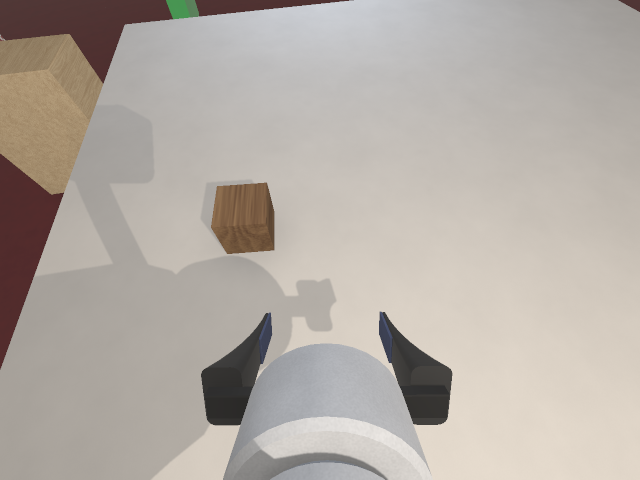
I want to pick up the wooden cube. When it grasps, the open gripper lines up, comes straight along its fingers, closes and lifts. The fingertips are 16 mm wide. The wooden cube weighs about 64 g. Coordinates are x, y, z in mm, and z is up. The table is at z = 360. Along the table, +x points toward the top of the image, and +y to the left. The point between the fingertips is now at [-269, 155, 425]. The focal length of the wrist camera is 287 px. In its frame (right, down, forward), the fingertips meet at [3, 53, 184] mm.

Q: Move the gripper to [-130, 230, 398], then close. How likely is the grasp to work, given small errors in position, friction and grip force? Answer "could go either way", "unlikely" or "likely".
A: likely

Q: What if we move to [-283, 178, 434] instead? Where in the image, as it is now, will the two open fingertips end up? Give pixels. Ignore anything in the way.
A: [229, 343] and [346, 342]

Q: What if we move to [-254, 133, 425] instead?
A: [306, 300] and [410, 299]
